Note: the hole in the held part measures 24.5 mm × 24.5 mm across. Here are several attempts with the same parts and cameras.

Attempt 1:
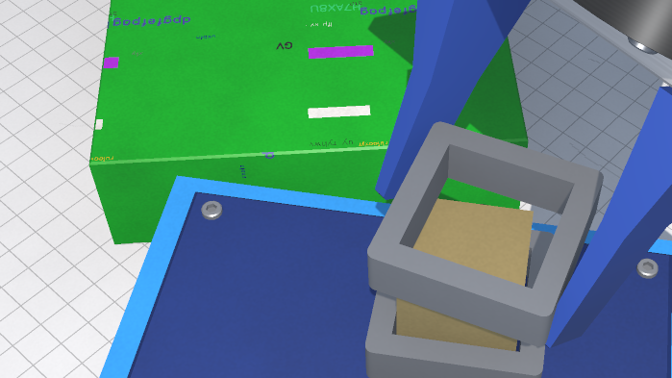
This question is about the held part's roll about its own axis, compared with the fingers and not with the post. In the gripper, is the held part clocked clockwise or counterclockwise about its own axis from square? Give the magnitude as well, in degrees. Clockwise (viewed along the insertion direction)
26.8 degrees counterclockwise

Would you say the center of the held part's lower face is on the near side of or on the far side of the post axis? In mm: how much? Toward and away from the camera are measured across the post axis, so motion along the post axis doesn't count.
0.4 mm to the near side

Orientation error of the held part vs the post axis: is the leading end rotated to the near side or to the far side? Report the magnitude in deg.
1.4 degrees to the far side

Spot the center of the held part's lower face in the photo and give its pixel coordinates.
(485, 245)

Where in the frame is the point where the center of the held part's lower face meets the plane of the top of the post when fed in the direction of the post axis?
(484, 254)

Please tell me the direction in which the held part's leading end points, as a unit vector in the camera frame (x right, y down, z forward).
[-0.03, 0.63, 0.78]

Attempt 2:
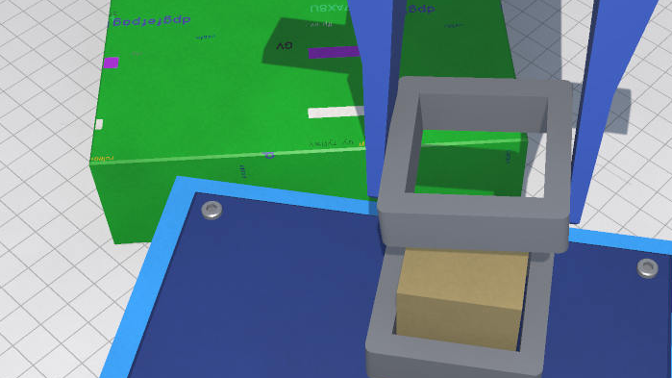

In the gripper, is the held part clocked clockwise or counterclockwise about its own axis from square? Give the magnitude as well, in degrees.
2.8 degrees counterclockwise

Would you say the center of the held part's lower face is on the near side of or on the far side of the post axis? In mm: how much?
11.8 mm to the far side

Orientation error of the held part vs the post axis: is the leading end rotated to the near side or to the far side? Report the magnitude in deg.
0.2 degrees to the near side

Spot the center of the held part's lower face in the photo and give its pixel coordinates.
(480, 179)

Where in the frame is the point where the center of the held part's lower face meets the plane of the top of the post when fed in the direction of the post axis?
(478, 202)

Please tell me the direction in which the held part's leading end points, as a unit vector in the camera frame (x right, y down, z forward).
[0.06, 0.65, 0.76]
